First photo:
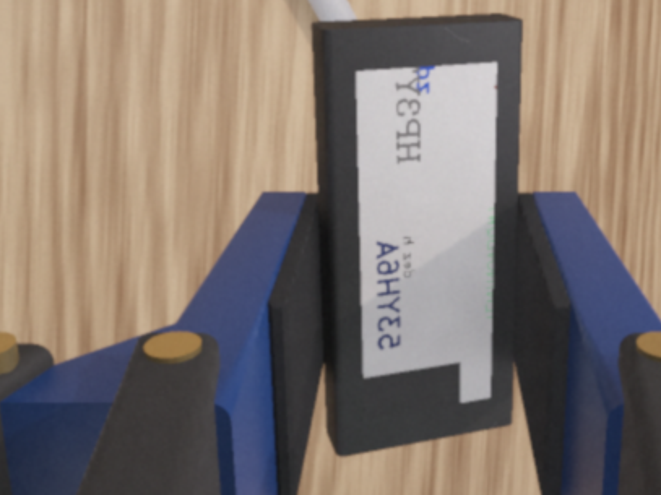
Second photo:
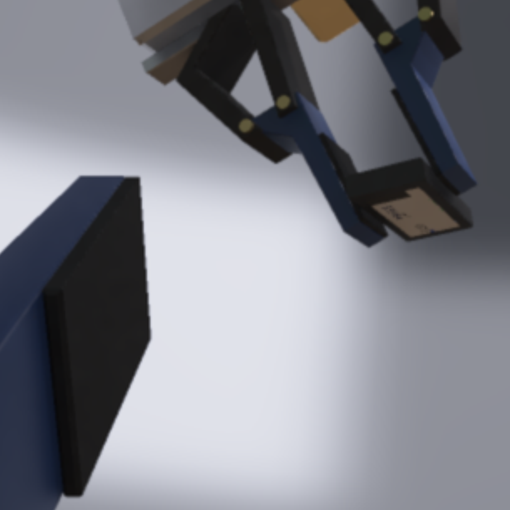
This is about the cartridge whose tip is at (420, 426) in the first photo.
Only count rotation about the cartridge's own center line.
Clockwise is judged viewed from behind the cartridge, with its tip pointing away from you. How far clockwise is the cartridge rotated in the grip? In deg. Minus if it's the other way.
-18
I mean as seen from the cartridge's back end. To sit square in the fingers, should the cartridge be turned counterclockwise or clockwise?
clockwise
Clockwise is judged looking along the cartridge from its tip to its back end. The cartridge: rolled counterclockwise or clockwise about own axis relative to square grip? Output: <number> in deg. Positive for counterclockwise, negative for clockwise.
-18
